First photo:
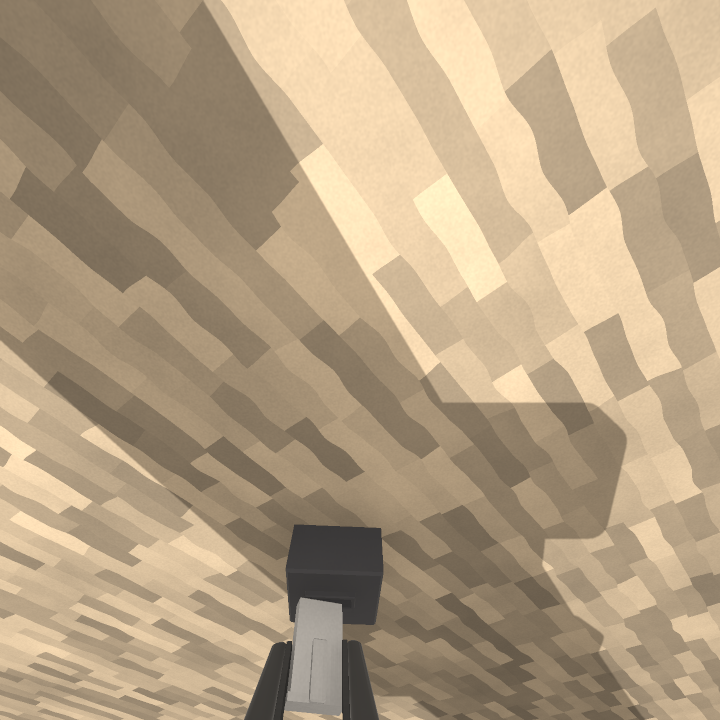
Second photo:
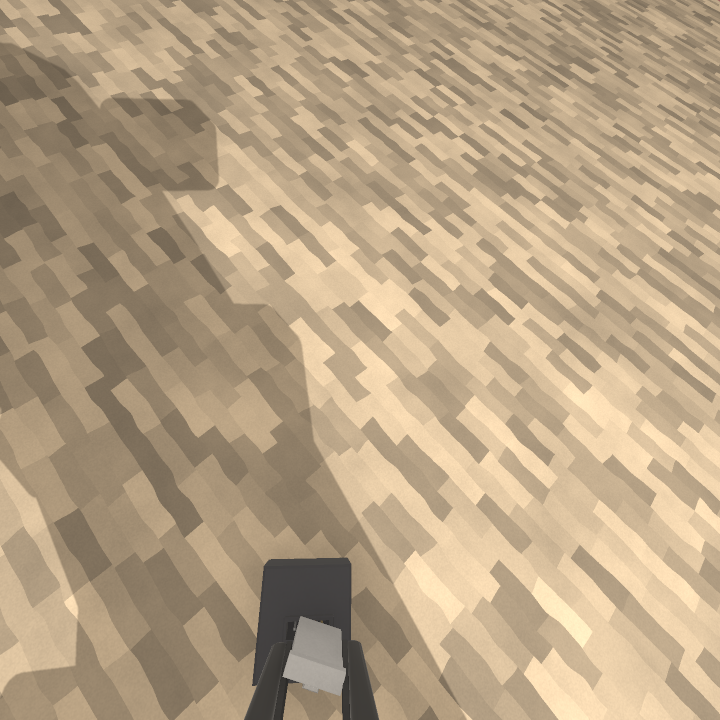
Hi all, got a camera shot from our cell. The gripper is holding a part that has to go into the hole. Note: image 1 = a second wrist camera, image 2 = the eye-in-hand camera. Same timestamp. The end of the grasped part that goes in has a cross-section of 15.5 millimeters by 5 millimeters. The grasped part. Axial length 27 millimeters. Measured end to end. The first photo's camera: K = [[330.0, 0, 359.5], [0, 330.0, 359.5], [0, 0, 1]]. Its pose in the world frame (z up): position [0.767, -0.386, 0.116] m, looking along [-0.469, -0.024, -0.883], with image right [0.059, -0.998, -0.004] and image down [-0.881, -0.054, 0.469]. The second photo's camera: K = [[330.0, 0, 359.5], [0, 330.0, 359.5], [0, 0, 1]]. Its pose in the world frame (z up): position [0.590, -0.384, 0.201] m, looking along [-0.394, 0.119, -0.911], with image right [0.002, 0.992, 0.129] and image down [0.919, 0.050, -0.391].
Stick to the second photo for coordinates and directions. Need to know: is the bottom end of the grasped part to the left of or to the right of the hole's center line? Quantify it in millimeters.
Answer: 3.6 mm right
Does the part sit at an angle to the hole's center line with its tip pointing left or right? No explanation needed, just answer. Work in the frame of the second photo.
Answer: Right
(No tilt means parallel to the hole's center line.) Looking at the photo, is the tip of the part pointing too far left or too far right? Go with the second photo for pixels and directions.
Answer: It's pointing too far right.
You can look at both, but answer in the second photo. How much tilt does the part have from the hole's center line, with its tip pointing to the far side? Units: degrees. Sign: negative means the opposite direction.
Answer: -4
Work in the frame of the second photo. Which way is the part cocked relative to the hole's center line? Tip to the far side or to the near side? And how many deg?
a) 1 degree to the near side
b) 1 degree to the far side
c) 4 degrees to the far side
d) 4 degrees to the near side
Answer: d
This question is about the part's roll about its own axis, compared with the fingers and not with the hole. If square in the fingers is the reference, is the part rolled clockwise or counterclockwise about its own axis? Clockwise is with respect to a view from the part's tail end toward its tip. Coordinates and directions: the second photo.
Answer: Clockwise
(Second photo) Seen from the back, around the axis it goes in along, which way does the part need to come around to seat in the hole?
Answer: Counterclockwise
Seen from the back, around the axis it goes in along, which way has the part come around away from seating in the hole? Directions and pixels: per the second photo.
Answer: Clockwise
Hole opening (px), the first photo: (329, 603)
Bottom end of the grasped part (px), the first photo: (319, 604)
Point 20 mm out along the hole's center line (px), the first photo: (324, 675)
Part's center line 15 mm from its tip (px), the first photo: (316, 655)
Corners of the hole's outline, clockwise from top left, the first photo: (307, 598), (351, 600), (351, 607), (308, 606)
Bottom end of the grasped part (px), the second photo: (318, 630)
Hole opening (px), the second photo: (308, 629)
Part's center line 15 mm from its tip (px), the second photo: (316, 651)
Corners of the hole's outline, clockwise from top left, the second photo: (286, 621), (330, 620), (329, 637), (285, 640)
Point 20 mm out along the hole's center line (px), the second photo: (307, 653)
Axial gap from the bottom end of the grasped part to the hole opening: 0.5 mm
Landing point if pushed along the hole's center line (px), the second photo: (318, 629)
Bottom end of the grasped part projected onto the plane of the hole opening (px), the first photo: (319, 602)
